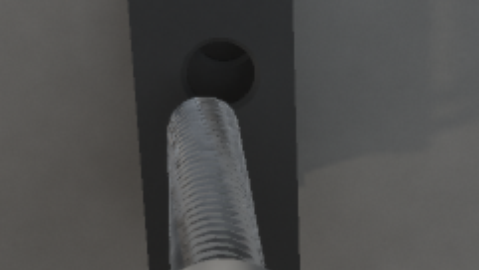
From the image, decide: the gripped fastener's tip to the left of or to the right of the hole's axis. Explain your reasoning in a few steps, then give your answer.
Tip at (202, 127), hole at (220, 75)
Gap along the axis ≈ 35.5 mm
Pushed straight in, it lands at (208, 74)
Its miss has a component of 12.5 px left
Scale that way ≈ 3.97 px/mm
Offset = 12.5 / 3.97 = 3.1 mm
Answer: Left
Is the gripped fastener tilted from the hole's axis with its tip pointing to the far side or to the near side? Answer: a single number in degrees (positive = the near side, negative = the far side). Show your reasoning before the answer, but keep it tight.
If it were straight, the gripped fastener would be seen about 22° from end-on
It's seen about 20° from end-on
Its rear end leans 22 - 20 = 2° to the near side, so its tip points to the far side
Answer: -2
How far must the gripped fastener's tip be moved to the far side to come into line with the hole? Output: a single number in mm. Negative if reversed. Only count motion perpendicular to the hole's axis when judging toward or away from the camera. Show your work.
Tip at (202, 127), hole at (220, 75)
Gap along the axis ≈ 35.5 mm
Pushed straight in, it lands at (208, 74)
Its miss has a component of 0.2 px to the near side
Scale that way ≈ 3.74 px/mm
Offset = 0.2 / 3.74 = 0.1 mm
Answer: 0.1
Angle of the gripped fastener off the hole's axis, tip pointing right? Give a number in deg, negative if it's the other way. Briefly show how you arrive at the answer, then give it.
Tip at (202, 127)
50 mm back along its center line: (212, 222)
If it were straight, that would be at (192, 231)
The difference has a component of 19.1 px right
At about 5.47 px/mm, that's 19.1 / 5.47 = 3.5 mm
Its rear end leans asin(3.5 / 50) = 4° that way, so its tip points left
Answer: -4
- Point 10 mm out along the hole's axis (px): (219, 89)
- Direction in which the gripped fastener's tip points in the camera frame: [-0.02, -0.32, 0.95]
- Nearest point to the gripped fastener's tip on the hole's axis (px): (216, 129)
